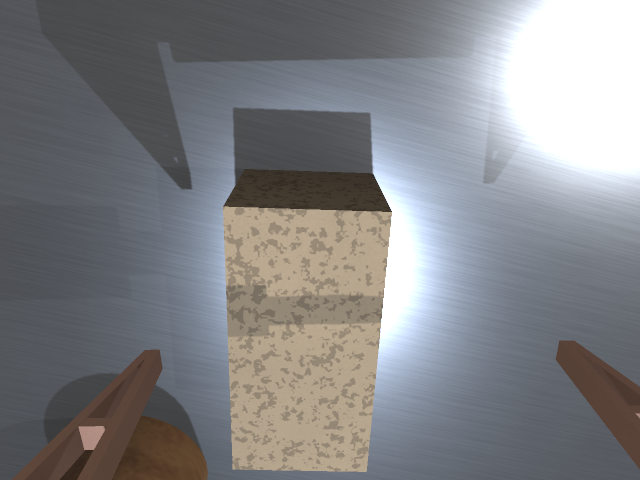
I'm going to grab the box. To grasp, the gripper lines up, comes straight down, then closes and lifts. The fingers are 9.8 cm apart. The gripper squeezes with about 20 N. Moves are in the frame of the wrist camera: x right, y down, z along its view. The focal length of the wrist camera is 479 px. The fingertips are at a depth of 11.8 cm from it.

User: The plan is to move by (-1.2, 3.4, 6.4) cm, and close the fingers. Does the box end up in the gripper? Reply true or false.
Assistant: true

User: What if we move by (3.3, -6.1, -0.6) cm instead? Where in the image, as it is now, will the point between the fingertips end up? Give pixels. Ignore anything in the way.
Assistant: (503, 102)

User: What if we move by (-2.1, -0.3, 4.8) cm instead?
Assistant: (286, 313)

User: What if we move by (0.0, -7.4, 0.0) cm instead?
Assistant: (361, 54)
